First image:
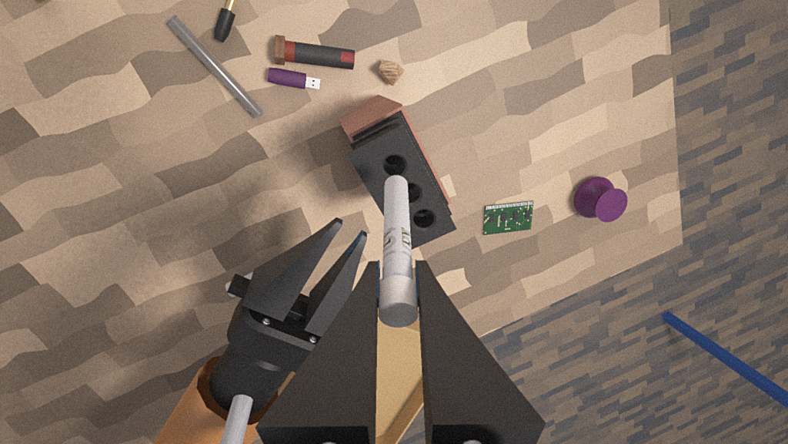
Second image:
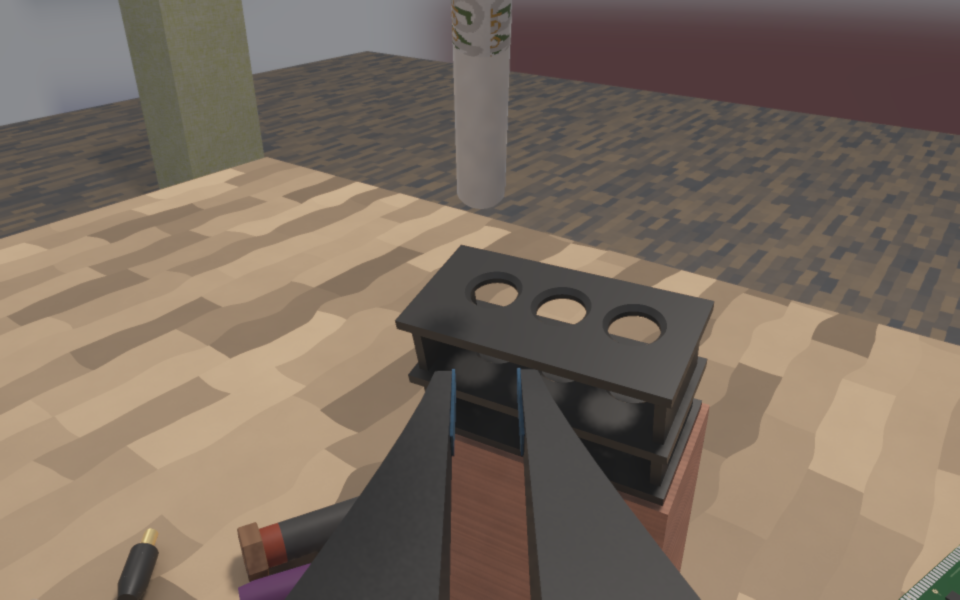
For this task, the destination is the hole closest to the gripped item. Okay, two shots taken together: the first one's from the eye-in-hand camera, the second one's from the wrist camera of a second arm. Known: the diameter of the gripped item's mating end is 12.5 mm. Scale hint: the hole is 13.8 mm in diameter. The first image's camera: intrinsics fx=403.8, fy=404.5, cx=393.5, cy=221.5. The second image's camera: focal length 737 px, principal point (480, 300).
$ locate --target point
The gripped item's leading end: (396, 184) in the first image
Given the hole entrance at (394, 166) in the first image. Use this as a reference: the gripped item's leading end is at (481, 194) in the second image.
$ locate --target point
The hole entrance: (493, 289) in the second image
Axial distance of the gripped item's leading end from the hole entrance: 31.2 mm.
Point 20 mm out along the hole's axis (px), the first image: (394, 178)
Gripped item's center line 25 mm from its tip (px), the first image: (396, 212)
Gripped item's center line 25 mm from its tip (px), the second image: (481, 113)
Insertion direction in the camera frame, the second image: [0.11, 0.77, 0.63]
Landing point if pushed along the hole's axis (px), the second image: (492, 286)
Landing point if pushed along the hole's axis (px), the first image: (395, 164)
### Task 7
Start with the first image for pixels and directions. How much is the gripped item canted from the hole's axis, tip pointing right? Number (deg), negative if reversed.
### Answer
1
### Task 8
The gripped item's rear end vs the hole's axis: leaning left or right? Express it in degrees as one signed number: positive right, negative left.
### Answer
-1
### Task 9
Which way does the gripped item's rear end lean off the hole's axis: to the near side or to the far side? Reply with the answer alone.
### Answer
Far side
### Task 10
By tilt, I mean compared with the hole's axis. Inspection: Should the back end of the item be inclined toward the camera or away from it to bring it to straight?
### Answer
The back end should be inclined 12° toward the camera.
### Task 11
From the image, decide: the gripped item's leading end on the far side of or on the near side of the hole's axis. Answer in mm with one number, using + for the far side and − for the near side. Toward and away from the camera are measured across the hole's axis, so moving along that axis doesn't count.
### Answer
-1
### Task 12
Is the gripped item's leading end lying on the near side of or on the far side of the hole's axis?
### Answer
Near side
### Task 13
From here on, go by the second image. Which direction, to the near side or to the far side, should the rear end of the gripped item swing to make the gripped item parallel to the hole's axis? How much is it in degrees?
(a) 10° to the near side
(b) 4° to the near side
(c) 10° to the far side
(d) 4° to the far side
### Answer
c
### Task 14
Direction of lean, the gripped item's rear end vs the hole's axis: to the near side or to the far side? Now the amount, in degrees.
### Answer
Near side, 10°
